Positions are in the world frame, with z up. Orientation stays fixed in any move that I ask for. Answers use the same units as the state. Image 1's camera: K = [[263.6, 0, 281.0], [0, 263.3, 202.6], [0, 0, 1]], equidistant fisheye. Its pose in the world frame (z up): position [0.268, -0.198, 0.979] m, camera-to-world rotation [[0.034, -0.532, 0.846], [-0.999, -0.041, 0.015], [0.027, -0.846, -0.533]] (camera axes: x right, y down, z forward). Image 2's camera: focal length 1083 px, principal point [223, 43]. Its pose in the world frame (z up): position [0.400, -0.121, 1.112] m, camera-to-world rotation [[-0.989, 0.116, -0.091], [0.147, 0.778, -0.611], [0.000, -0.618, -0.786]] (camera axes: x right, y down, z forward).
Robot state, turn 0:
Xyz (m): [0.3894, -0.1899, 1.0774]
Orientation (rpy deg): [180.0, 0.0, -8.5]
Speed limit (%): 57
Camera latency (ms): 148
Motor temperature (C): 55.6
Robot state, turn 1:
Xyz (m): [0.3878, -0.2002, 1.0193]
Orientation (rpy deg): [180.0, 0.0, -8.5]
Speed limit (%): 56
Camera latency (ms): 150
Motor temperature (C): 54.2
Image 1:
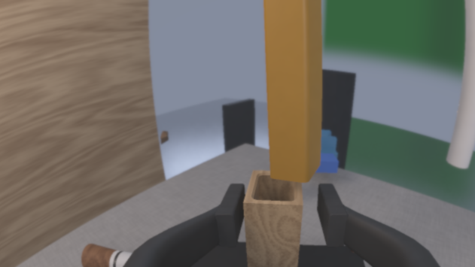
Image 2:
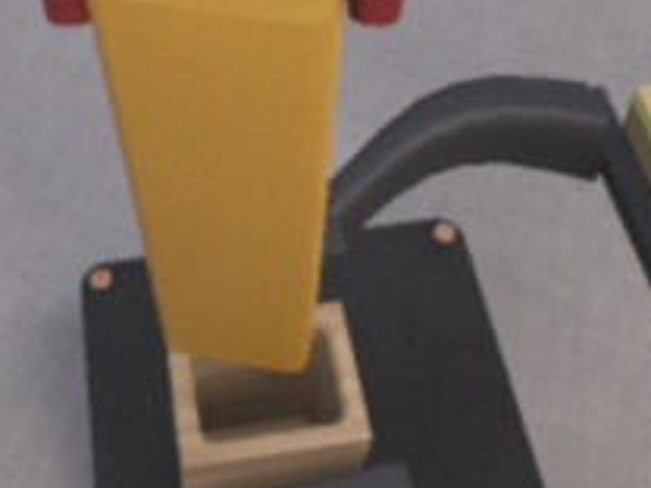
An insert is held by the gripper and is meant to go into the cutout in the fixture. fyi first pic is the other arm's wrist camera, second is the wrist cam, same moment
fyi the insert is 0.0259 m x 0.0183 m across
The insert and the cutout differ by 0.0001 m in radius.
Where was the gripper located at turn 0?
[0.3894, -0.1899, 1.0774]

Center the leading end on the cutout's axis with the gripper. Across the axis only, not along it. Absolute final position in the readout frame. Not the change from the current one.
[0.3851, -0.1901, 1.0193]

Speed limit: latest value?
56%

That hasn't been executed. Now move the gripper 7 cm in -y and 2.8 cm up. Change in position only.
[0.0000, -0.0700, 0.0280]
